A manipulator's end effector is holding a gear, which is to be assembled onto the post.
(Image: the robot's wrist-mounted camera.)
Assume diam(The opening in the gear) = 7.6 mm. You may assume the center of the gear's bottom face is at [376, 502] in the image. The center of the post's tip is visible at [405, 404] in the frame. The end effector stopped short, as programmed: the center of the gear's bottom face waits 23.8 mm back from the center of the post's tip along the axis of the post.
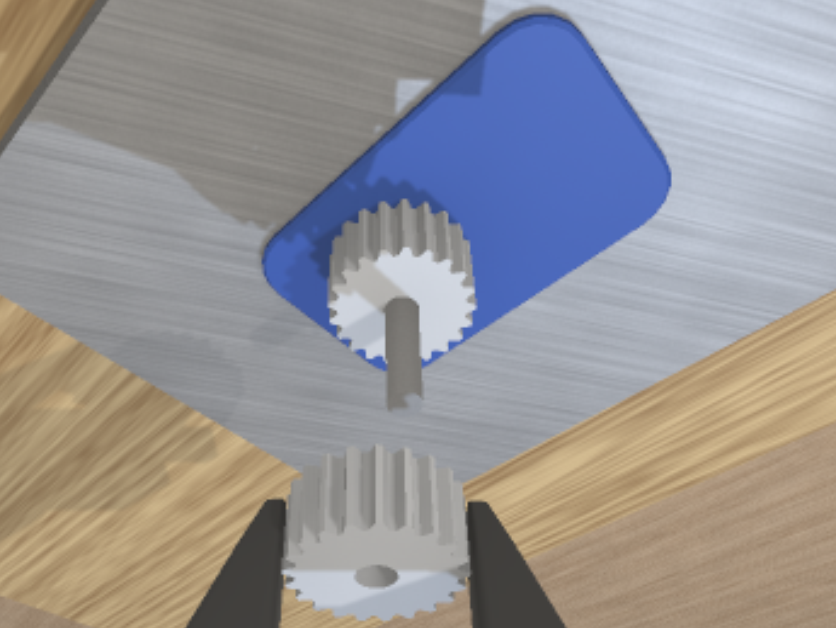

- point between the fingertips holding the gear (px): [376, 512]
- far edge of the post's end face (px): [404, 417]
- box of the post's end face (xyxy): [386, 392, 423, 417]
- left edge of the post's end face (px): [386, 405]
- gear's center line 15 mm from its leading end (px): [376, 572]
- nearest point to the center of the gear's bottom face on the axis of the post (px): [408, 502]
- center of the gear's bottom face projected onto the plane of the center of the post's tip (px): [375, 404]
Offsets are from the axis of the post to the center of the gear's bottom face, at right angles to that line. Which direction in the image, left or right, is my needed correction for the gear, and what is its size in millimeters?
Right, 5.9 mm
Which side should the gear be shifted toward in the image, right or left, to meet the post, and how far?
Right, 5.9 mm
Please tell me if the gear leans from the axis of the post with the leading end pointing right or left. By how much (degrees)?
0°
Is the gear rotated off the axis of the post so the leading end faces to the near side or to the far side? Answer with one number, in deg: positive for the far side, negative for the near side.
1
